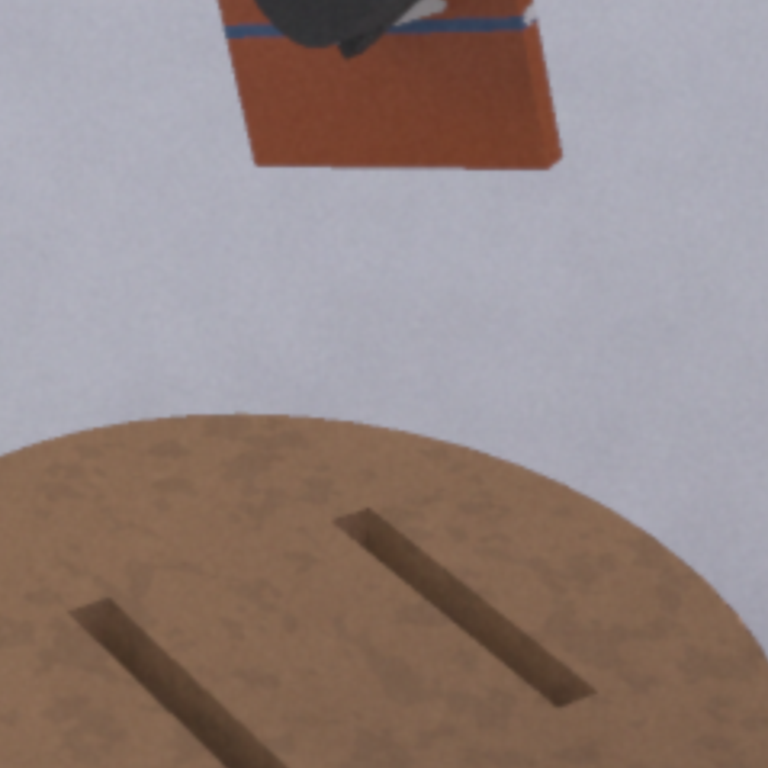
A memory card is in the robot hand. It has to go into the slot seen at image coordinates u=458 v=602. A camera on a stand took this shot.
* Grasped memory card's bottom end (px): (403, 164)
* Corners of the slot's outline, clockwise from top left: (330, 520), (369, 507), (599, 692), (557, 708)
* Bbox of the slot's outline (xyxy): [330, 507, 599, 708]
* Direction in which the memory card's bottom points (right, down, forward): [0.26, 0.90, 0.34]
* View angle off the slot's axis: 54°
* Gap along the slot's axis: 28 mm
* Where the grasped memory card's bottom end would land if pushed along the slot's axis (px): (370, 490)

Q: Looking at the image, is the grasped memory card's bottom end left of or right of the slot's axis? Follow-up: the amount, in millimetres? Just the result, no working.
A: 7 mm left

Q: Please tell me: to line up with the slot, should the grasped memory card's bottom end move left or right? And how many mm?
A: 7 mm right

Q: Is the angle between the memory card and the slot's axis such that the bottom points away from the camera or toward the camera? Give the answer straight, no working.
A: Toward

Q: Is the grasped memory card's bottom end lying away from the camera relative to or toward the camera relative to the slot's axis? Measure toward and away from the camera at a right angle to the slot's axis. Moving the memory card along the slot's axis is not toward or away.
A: Away

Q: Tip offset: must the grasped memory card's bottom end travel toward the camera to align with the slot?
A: Yes

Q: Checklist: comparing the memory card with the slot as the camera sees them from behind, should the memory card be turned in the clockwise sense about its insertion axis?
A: Yes

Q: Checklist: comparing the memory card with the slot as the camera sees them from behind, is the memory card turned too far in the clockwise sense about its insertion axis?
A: No
